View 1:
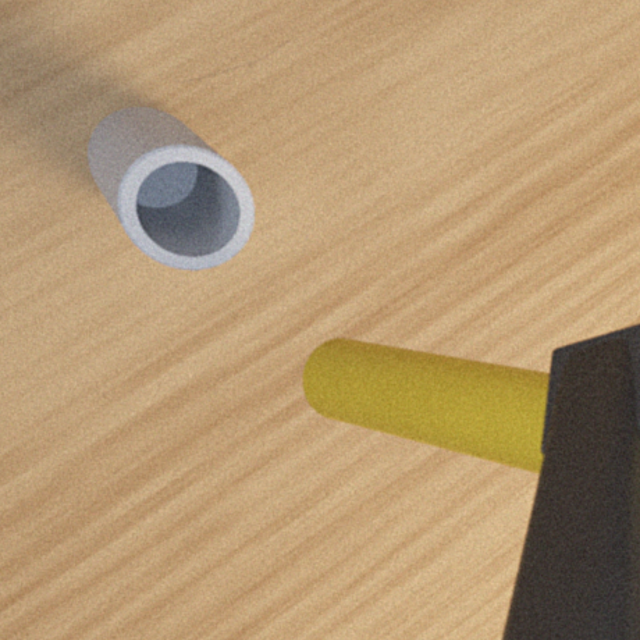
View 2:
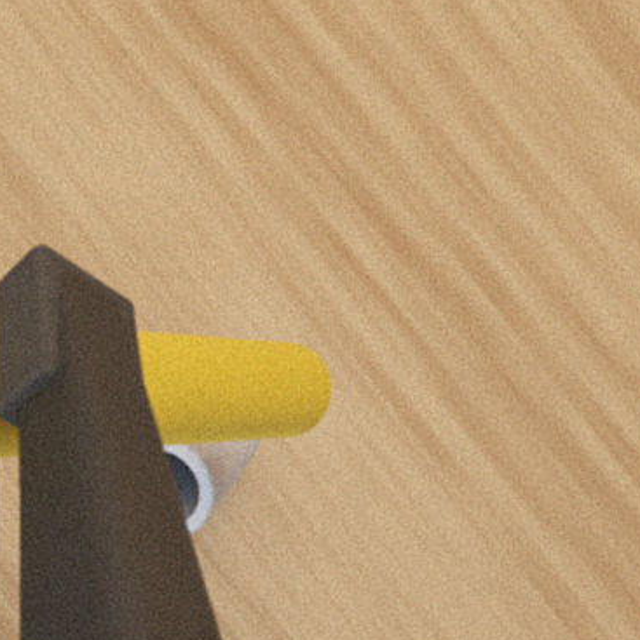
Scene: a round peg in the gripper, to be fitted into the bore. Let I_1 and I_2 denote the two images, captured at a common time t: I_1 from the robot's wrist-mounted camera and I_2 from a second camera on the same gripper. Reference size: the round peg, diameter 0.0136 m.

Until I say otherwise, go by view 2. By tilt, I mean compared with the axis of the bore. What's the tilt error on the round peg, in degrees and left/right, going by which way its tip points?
16° right
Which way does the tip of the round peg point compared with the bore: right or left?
Right
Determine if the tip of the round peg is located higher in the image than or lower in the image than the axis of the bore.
Higher
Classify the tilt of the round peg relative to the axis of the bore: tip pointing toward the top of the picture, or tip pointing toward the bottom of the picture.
Down
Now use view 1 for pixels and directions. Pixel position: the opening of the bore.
(189, 210)
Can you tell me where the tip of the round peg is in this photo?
(334, 377)
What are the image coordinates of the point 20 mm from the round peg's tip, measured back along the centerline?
(410, 394)
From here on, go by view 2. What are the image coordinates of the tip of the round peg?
(290, 389)
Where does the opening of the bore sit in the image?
(158, 488)
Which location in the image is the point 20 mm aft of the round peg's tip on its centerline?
(221, 389)
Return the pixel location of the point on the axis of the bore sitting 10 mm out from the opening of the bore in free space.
(138, 510)
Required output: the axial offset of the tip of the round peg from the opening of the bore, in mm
8
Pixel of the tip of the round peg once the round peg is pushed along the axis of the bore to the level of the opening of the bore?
(302, 374)
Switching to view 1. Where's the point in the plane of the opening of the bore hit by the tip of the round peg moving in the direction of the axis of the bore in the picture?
(318, 359)
